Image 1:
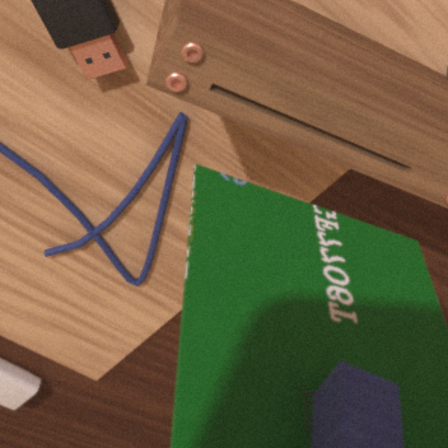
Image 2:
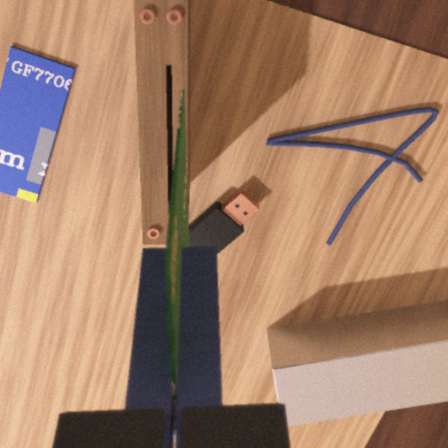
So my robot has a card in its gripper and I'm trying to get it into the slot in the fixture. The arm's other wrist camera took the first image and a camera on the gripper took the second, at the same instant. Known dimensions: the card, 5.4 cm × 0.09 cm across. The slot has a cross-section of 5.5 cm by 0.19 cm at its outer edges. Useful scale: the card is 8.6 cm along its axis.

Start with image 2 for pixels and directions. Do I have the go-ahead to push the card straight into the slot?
No. Move the card 6 mm left. Then guide it straight in.
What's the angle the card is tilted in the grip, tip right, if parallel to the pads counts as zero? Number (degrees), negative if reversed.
0
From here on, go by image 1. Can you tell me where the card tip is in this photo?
(312, 205)
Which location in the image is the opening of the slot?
(316, 130)
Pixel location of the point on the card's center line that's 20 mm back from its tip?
(323, 275)
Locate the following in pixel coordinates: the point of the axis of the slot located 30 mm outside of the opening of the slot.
(332, 215)
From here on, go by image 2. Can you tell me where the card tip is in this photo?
(185, 172)
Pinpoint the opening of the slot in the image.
(169, 144)
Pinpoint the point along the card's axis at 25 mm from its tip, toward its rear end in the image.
(183, 213)
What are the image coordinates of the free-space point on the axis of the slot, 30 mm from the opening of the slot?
(165, 185)
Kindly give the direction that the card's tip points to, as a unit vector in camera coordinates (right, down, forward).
[-0.06, -0.43, 0.90]
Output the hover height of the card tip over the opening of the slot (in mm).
21
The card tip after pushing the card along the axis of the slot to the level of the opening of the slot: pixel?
(186, 144)
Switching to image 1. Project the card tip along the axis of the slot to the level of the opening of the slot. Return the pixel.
(303, 148)
